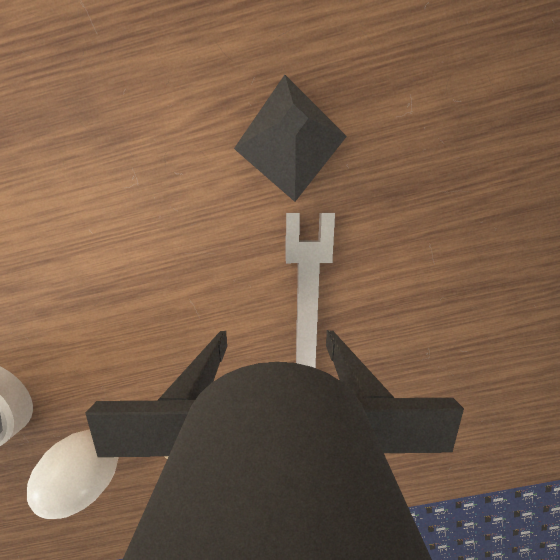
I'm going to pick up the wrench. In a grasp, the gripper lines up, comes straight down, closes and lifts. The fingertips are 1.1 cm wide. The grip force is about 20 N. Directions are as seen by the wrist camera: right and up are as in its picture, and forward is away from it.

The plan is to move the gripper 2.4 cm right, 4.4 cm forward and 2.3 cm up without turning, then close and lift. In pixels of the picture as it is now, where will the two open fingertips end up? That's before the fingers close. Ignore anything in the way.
(269, 295) and (344, 295)

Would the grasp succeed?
No

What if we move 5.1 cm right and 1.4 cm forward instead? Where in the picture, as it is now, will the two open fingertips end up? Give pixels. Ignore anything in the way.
(307, 333) and (397, 332)

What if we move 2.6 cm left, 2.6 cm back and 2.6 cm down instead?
(162, 404) and (284, 402)

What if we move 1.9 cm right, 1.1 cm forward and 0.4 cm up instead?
(259, 328) and (351, 327)
